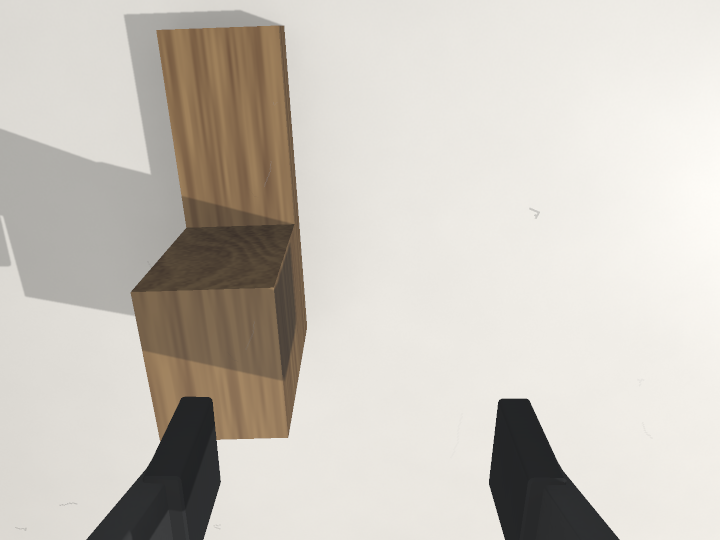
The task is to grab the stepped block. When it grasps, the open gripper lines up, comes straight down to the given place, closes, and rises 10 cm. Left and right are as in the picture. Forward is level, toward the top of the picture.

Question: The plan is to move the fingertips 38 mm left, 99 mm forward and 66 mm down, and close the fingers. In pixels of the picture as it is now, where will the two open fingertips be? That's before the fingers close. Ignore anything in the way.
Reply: (102, 10) and (340, 12)

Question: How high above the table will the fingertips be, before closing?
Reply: 29 mm

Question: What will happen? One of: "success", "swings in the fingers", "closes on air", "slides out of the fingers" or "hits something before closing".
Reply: closes on air

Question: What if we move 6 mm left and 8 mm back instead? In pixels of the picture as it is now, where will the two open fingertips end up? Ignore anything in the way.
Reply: (198, 468) and (467, 469)

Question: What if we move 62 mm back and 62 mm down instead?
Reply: (267, 467) and (444, 468)

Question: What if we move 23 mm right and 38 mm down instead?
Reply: (320, 360) and (541, 361)

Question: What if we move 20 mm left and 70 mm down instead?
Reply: (204, 314) and (395, 316)

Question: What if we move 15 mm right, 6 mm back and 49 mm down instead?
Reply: (296, 359) and (504, 360)
